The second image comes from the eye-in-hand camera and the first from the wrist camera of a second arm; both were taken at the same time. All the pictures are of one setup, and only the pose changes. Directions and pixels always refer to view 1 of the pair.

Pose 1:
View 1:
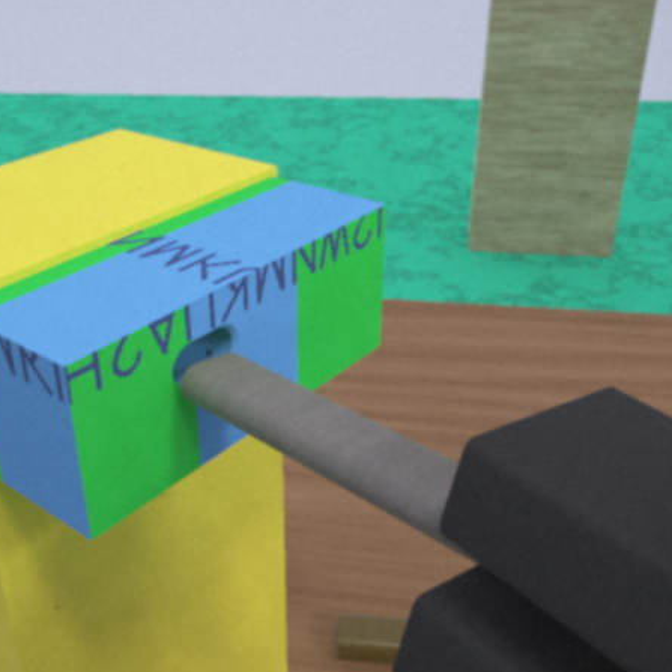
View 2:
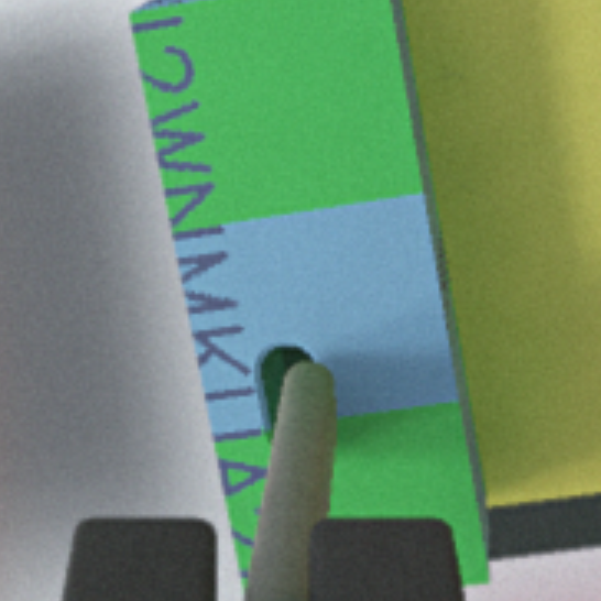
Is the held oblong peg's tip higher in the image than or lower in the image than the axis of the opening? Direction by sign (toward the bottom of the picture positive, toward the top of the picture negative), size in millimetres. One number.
1.8

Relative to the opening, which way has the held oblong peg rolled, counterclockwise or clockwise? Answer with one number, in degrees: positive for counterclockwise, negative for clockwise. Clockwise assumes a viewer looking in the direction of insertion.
-9

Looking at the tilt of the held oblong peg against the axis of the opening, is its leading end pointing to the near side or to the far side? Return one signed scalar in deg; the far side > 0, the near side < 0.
2

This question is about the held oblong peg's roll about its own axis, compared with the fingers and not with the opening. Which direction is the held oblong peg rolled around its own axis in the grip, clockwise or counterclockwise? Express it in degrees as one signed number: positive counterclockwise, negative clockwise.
2

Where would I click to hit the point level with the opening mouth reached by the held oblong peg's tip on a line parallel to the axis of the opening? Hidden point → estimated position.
(202, 371)

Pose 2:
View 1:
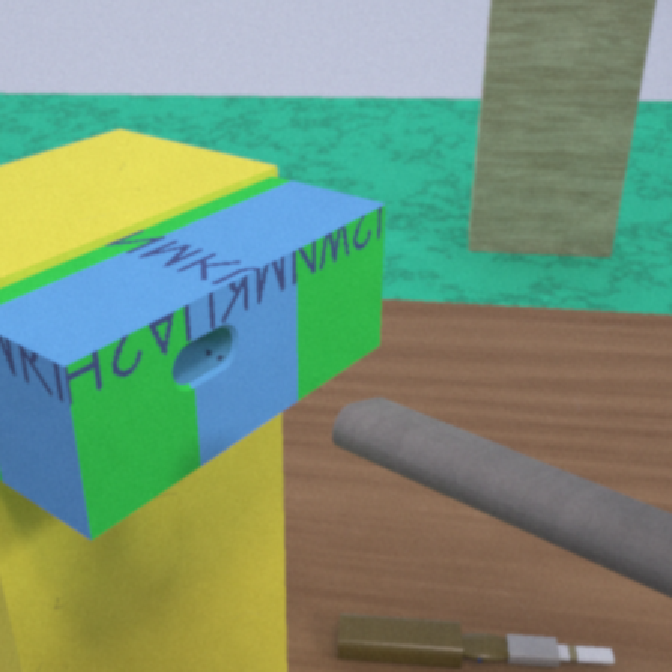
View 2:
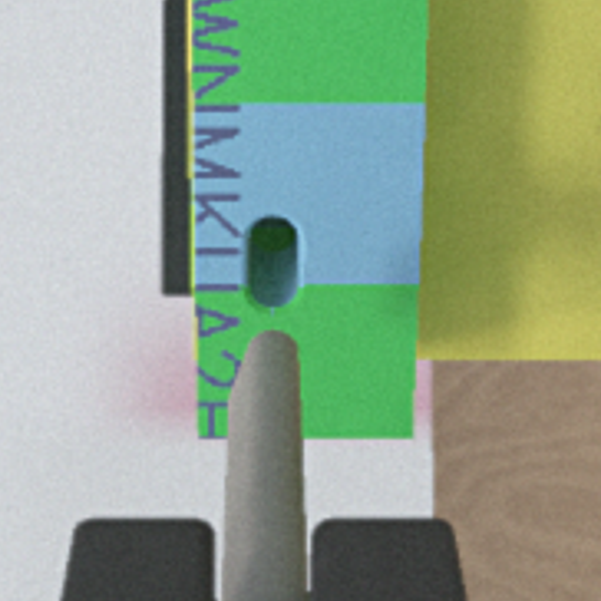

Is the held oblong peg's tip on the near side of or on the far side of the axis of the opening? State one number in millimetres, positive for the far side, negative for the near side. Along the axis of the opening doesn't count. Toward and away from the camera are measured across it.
-1.5

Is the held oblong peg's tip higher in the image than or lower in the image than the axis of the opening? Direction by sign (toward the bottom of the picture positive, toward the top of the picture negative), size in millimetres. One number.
-0.1

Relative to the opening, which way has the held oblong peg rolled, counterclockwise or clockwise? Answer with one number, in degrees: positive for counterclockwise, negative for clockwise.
-19

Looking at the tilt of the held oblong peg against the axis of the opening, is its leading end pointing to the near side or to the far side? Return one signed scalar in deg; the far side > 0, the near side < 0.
0

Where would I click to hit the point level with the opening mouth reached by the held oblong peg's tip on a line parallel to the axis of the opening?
(199, 353)

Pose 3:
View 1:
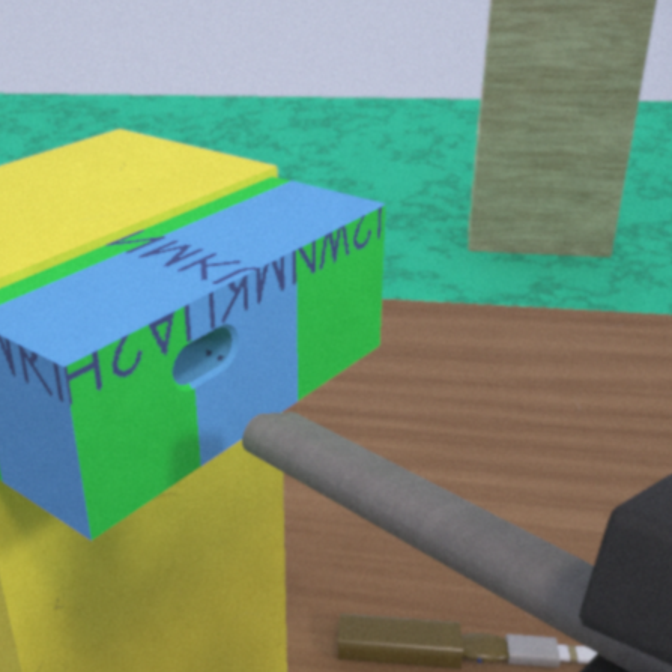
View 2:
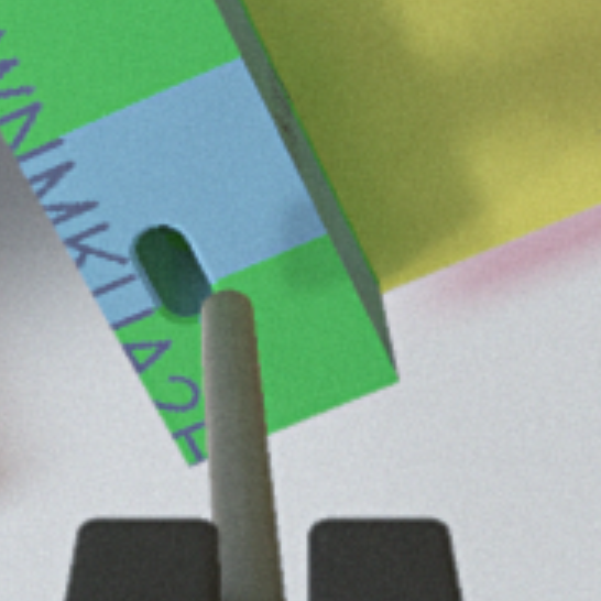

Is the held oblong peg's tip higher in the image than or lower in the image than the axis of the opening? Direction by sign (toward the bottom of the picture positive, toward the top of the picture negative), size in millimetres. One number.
5.0

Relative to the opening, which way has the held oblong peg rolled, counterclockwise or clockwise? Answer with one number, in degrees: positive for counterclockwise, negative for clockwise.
-24

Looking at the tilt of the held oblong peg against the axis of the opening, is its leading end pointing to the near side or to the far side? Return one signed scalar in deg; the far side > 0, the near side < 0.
3

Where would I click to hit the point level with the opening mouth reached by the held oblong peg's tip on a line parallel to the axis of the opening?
(195, 396)

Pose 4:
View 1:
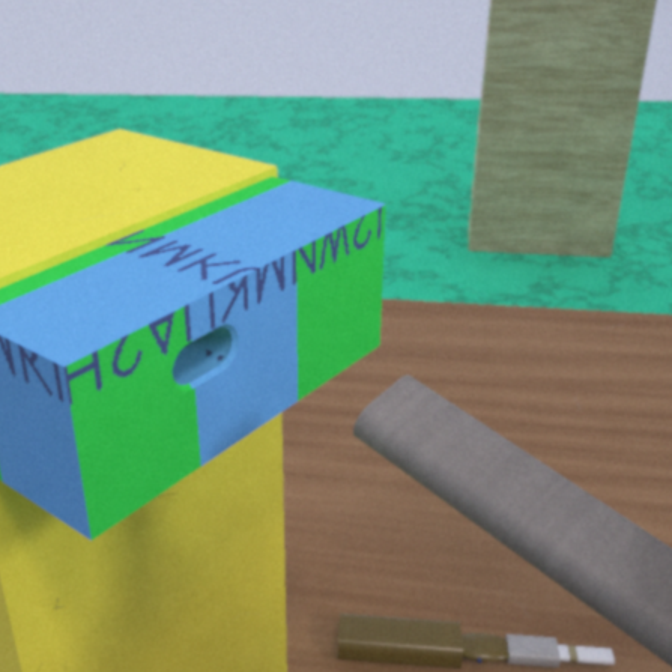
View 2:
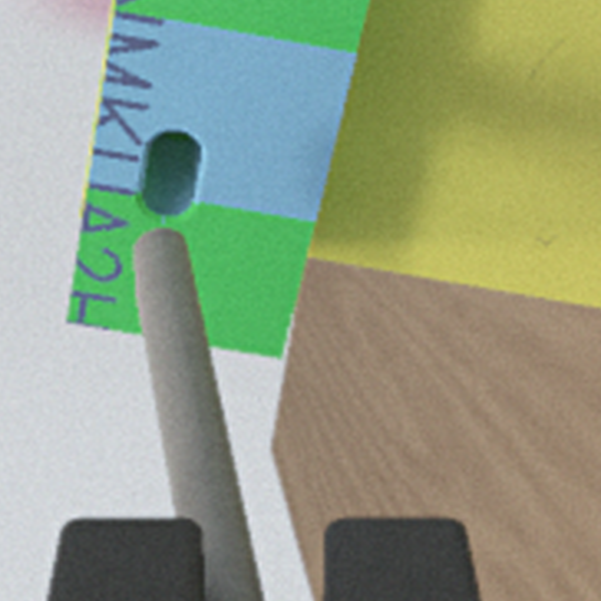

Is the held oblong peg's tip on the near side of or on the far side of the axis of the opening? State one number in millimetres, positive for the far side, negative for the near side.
4.0

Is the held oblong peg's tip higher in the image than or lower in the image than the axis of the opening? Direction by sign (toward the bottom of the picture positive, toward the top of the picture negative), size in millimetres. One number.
-2.7

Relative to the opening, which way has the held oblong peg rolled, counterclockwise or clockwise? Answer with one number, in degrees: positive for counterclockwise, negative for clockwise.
11

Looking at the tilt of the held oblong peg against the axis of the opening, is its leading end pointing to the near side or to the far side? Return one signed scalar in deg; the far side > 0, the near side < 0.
-6

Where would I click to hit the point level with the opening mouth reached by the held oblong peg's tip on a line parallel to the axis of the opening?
(232, 344)

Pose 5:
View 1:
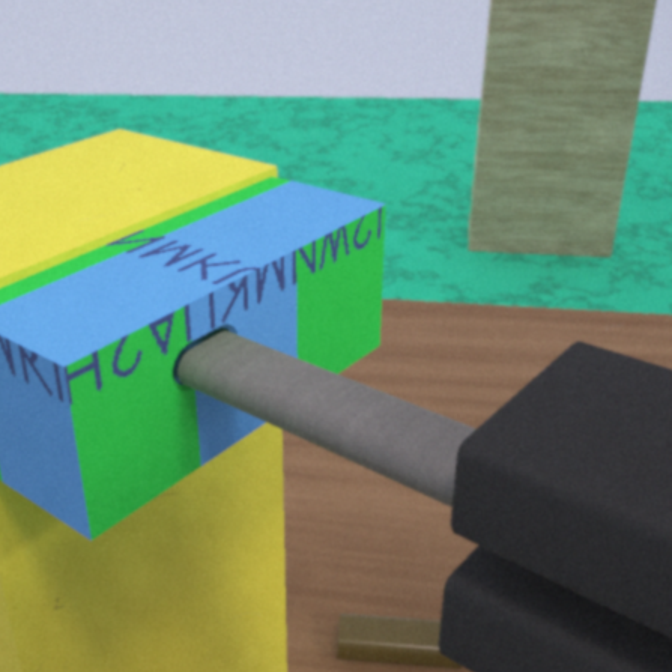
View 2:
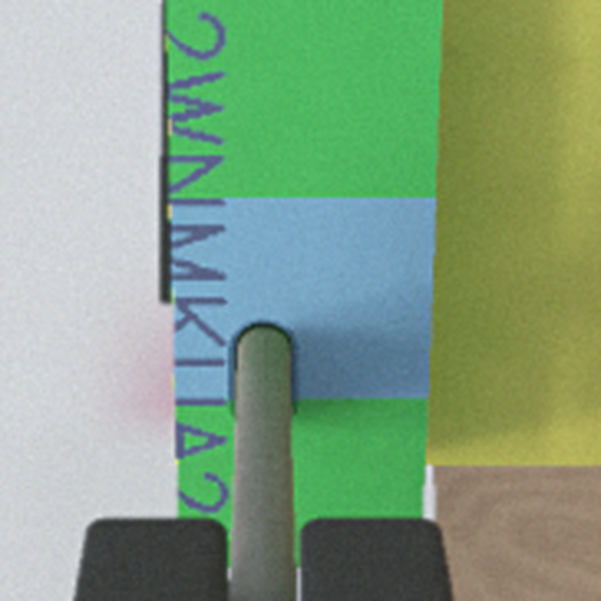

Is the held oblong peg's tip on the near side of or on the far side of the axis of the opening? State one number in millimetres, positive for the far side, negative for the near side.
0.0

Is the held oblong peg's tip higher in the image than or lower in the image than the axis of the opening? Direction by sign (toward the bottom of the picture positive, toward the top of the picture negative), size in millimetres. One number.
0.0

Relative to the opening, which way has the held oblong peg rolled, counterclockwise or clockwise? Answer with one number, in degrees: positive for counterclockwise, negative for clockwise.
0

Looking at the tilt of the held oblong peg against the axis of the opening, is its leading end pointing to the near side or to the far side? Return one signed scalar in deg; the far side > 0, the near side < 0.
0

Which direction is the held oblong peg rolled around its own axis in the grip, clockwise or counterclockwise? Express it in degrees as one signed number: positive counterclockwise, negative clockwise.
0

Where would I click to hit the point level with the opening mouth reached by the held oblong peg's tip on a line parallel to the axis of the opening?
(206, 357)

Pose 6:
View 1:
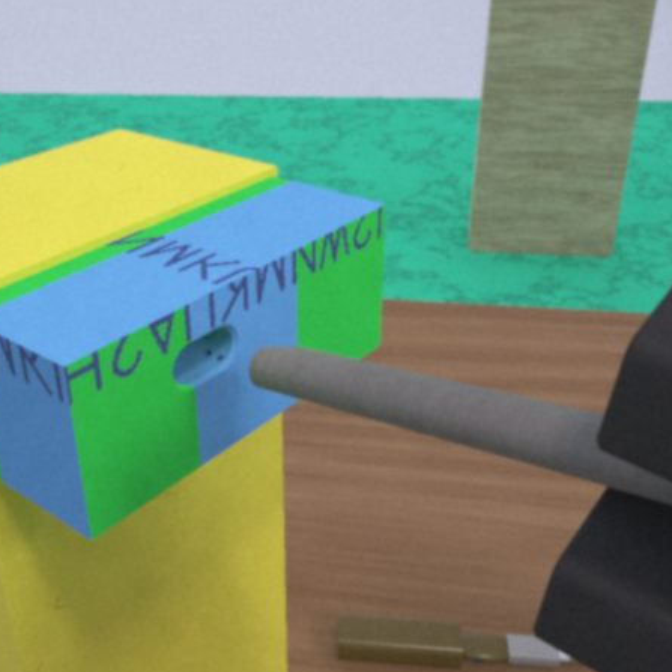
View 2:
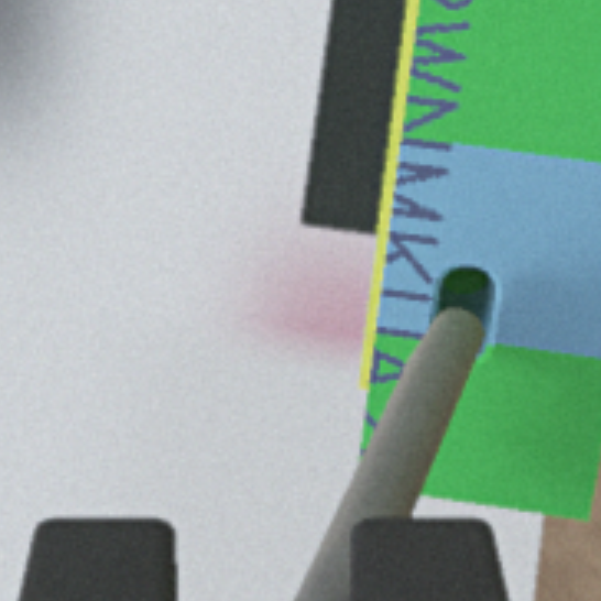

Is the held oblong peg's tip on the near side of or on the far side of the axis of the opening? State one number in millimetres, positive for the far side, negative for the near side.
0.1

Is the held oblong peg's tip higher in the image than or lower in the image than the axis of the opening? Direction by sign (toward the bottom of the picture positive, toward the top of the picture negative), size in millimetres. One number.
-2.4

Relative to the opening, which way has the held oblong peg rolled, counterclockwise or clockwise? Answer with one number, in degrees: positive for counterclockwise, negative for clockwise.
-21

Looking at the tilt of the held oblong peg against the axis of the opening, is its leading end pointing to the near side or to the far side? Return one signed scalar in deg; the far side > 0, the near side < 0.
10

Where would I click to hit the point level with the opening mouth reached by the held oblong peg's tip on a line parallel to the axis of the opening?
(214, 340)
